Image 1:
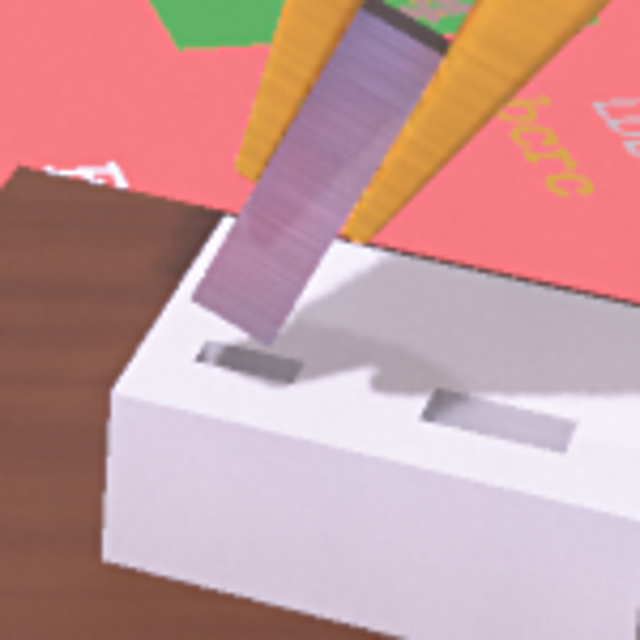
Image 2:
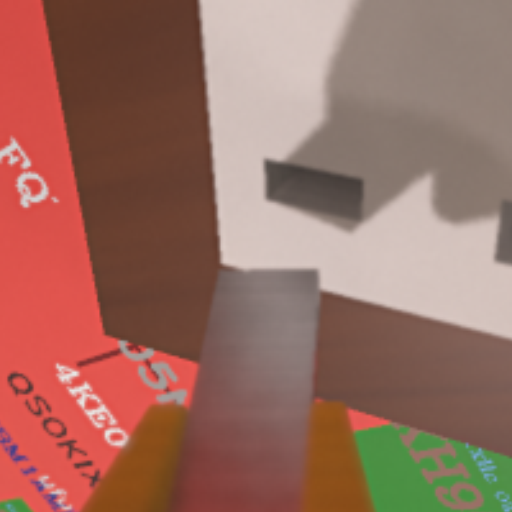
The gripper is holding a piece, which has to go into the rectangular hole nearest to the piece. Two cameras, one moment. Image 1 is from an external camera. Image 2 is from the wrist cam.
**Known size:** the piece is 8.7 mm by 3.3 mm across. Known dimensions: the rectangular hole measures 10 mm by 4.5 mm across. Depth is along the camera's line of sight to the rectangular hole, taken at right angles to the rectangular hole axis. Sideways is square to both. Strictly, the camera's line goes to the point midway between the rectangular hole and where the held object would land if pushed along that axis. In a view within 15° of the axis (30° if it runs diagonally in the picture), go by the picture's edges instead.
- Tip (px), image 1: [233, 314]
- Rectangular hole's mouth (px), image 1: [249, 361]
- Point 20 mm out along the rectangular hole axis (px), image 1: [262, 180]
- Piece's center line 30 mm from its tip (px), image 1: [371, 81]
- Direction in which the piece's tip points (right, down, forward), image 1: [-0.35, 0.80, 0.49]
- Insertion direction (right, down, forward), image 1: [-0.01, 0.93, 0.36]
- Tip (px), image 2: [270, 284]
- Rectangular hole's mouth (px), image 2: [312, 190]
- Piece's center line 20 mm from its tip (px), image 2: [248, 451]
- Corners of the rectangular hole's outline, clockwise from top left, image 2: [263, 157], [363, 179], [362, 222], [265, 200]
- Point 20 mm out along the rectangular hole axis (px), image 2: [200, 309]
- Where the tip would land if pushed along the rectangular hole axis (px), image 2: [309, 239]
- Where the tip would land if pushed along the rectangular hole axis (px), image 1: [228, 388]
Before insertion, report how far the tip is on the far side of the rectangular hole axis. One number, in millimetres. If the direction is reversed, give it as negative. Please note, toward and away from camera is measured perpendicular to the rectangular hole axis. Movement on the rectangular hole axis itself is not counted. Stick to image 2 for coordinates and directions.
5
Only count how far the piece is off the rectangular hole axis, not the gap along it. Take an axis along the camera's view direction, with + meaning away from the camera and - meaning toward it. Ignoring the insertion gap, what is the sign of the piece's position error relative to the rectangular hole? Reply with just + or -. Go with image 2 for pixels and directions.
+
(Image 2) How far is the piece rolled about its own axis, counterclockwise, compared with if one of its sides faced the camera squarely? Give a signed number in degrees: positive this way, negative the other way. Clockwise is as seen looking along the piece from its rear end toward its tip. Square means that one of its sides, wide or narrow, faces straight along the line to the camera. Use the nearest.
10
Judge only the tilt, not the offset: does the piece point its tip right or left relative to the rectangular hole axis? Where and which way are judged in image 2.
Left
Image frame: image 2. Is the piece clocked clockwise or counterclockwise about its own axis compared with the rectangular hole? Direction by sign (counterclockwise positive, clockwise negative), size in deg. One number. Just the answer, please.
2
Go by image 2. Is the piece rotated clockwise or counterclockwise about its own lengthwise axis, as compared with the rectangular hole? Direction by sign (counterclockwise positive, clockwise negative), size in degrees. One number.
2
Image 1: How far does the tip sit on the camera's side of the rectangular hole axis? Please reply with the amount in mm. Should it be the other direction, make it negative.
5
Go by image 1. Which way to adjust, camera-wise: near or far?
Far.
